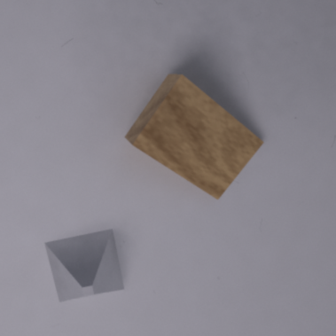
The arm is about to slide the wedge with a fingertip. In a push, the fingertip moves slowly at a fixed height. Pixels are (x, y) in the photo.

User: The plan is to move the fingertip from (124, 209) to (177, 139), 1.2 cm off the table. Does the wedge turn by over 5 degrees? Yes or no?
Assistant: No
